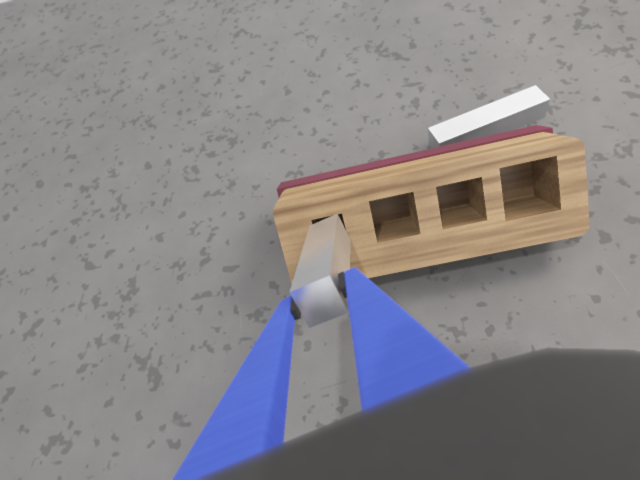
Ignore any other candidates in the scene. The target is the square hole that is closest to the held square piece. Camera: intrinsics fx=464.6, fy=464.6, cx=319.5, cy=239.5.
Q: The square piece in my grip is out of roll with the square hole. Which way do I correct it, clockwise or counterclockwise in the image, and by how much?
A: Clockwise, by 13°.
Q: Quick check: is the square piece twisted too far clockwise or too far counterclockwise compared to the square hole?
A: counterclockwise
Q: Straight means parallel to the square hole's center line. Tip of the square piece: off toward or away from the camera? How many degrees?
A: Toward, 2°
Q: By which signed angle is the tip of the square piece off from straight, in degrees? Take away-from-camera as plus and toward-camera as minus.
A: -2°
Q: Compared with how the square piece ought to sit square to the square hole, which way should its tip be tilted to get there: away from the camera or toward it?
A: Away from the camera
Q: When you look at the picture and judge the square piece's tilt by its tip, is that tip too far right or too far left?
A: The tip is too far right.
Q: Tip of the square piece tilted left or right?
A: Right
